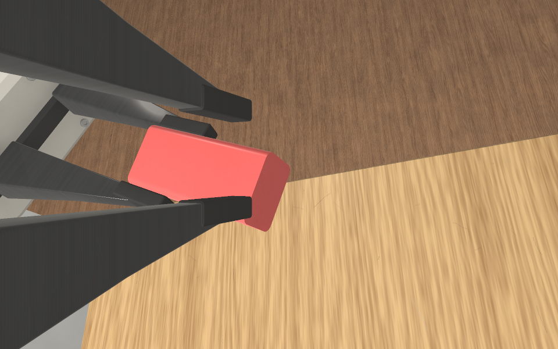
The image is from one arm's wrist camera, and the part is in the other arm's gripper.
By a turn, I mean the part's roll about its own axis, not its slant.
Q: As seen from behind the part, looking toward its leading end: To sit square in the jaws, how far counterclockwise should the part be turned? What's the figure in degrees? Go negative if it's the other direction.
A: 14

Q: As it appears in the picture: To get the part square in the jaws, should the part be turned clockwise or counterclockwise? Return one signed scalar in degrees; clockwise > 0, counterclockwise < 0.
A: 14
